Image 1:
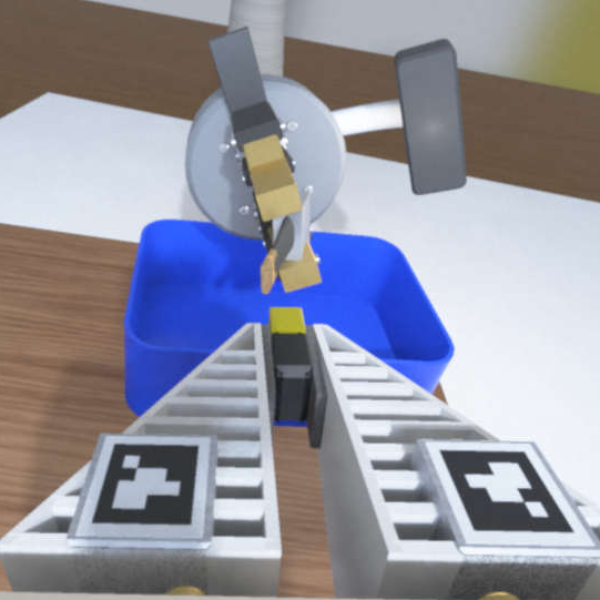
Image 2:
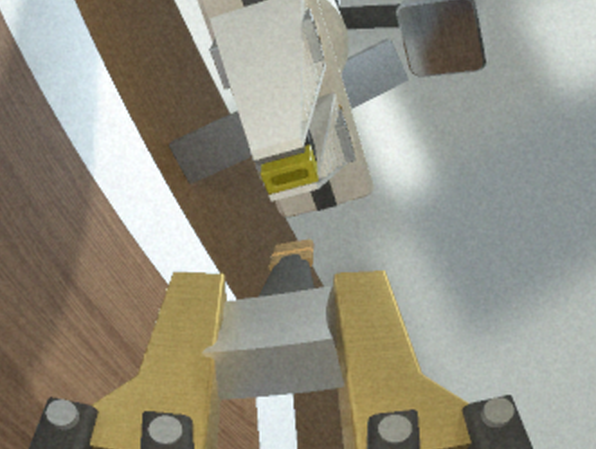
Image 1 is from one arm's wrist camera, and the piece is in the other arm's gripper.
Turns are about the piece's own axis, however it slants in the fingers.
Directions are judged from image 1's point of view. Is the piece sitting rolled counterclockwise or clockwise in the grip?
Clockwise

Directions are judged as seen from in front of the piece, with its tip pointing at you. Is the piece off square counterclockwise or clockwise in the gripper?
Clockwise
